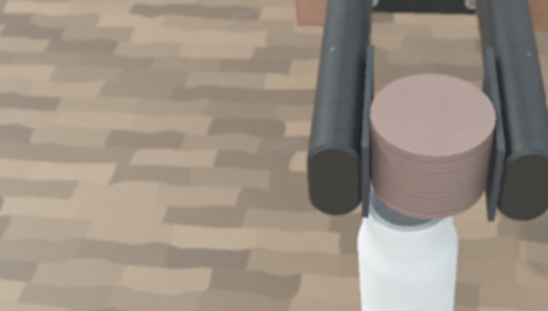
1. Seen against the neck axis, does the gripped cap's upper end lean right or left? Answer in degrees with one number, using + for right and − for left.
2
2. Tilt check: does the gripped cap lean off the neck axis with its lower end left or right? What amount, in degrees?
Left, 2°
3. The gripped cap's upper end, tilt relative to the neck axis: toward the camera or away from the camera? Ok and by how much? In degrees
Away, 3°
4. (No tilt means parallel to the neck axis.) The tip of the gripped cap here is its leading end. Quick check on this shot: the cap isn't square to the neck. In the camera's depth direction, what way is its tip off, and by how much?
Toward the camera, 3°
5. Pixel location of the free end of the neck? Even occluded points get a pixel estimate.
(408, 197)
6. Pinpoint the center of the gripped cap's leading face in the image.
(428, 176)
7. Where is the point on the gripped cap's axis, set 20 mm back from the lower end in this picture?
(432, 114)
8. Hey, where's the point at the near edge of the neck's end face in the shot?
(407, 231)
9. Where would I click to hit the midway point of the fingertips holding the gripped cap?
(430, 186)
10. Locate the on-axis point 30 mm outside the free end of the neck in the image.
(408, 110)
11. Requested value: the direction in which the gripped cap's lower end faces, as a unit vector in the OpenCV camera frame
[0.00, 0.74, 0.67]
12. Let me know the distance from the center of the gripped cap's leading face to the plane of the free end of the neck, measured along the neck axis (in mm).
7.8 mm
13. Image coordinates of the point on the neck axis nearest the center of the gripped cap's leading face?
(408, 176)
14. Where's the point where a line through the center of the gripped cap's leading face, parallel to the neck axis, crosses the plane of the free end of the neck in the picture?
(427, 197)
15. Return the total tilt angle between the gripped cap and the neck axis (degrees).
3°
